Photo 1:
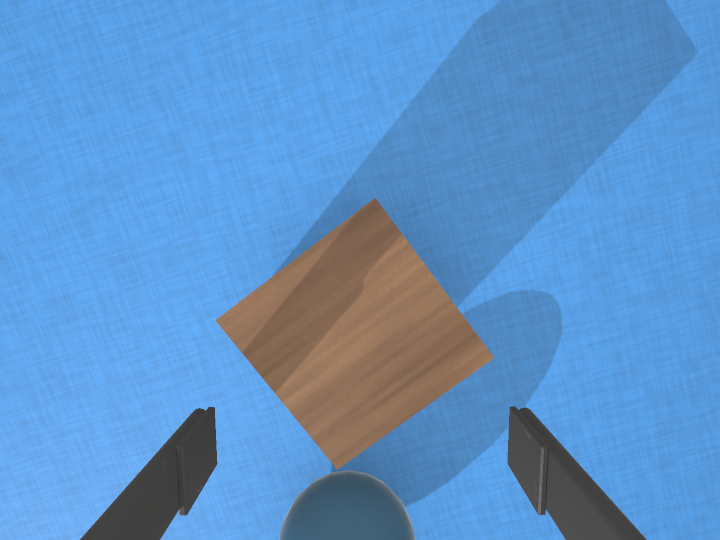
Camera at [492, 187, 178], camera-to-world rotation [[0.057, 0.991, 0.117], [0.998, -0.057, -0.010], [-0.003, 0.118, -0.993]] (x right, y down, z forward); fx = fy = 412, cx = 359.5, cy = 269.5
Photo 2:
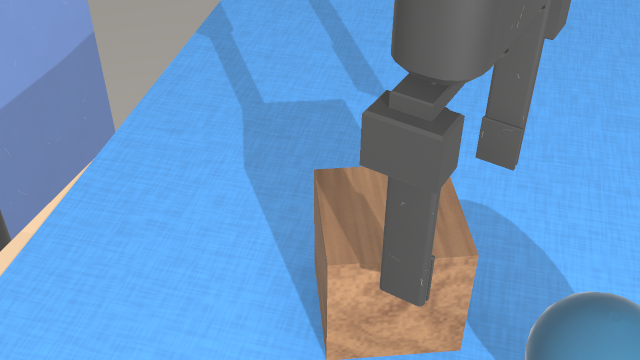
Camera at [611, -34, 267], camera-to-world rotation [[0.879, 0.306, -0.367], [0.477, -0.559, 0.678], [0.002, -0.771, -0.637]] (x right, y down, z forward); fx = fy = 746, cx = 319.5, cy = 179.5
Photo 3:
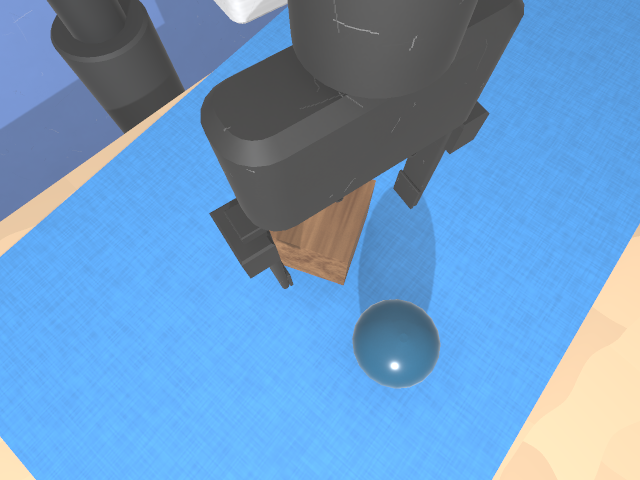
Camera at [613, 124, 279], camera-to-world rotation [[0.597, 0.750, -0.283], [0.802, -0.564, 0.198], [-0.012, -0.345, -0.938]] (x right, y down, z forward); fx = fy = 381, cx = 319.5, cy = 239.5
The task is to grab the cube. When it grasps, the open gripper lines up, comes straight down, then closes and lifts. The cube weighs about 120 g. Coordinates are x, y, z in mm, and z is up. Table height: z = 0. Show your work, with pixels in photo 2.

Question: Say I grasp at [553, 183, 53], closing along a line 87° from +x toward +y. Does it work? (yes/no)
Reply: Open fingertips: [400, 309] and [486, 184]
Their height above the table: 53 mm
Way in: clear.
The fingers overlap it by 6 mm from their tips.
They meet a corner or a slope.
That's too steep for friction to hold.
Answer: no
